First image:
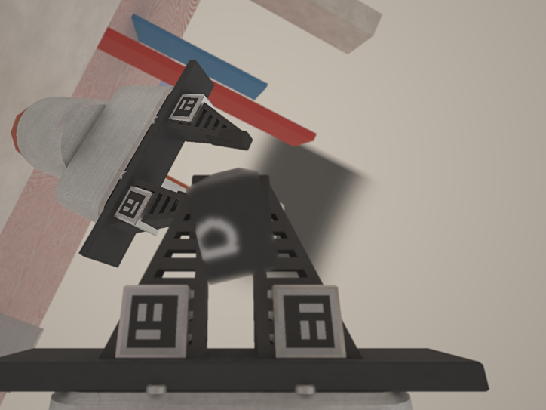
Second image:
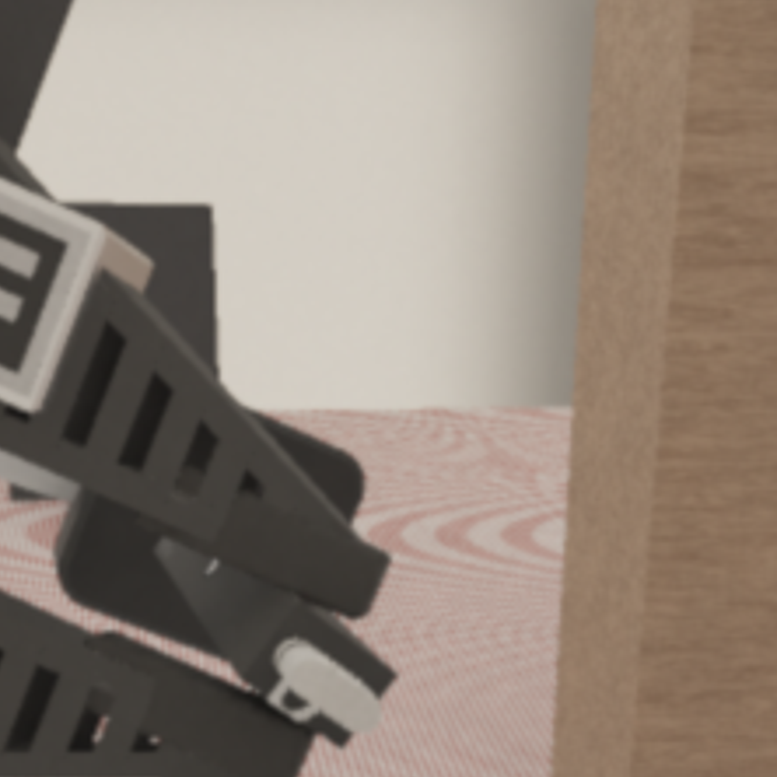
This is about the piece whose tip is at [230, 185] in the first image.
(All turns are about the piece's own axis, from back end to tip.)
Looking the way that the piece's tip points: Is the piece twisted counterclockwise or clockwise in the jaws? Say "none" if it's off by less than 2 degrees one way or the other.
Counterclockwise
